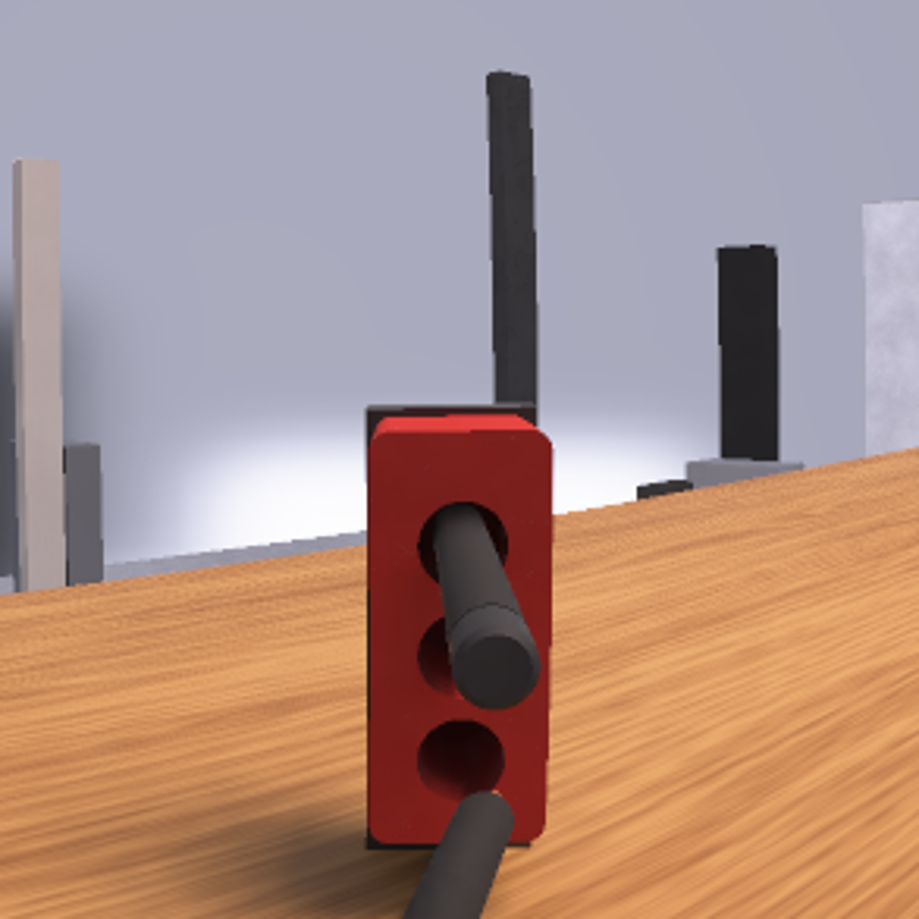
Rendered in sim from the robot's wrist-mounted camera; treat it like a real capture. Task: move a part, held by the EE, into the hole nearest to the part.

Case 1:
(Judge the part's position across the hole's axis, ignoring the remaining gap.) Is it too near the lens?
No

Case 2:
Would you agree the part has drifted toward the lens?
No

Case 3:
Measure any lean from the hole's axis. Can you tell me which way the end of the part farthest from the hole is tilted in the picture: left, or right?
Left

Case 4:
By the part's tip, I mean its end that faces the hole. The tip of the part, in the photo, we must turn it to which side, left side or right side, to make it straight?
left

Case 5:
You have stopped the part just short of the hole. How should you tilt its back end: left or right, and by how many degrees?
Right, 11.4°

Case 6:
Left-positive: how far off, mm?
-5 mm
